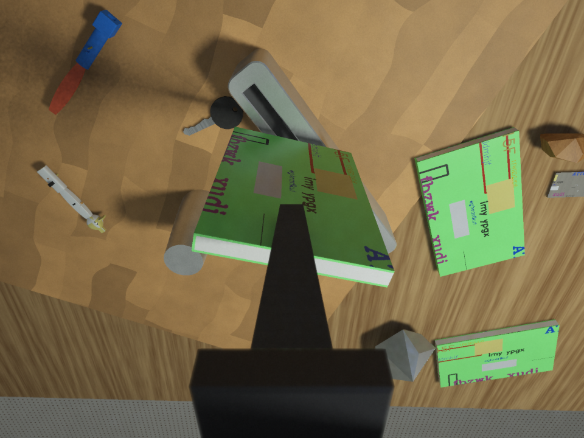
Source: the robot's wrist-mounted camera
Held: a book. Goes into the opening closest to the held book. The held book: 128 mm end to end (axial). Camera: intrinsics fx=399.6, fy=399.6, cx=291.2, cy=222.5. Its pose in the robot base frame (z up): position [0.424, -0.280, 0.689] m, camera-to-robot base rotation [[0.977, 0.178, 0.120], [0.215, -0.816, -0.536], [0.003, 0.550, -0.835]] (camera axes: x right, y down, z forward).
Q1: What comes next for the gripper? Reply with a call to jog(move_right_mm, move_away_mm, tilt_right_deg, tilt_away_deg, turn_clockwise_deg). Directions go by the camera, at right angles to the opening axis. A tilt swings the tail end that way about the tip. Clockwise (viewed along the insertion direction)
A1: jog(-4.6, -2.1, 0, 3, 40)
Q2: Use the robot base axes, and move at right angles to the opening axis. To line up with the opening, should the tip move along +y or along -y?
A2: +y
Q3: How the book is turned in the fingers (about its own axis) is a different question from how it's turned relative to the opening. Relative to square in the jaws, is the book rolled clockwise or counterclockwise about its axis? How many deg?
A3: Clockwise, 13°
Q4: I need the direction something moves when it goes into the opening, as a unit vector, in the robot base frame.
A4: [0.00, 0.00, -1.00]
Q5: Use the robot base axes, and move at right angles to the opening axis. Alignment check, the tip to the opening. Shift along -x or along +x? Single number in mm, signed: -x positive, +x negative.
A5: 4.9
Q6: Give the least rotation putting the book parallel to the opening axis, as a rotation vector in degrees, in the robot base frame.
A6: [2, 0, 0]
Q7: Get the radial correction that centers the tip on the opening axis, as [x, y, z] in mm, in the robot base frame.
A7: [-4.9, 1.1, 0.0]
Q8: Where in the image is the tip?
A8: (292, 145)
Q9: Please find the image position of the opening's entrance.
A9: (285, 136)
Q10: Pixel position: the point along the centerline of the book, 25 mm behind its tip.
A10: (292, 160)
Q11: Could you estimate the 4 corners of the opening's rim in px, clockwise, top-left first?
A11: (242, 92), (254, 83), (324, 174), (313, 181)
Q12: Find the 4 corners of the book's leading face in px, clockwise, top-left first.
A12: (234, 126), (351, 152), (347, 164), (232, 138)
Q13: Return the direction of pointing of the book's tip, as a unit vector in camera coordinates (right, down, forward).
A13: [0.00, -0.51, 0.86]
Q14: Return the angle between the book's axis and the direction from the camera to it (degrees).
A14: 20°
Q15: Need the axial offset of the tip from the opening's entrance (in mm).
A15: 11.8 mm
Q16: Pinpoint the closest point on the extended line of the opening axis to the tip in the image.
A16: (285, 142)
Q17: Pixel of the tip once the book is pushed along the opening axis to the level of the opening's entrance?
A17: (292, 139)
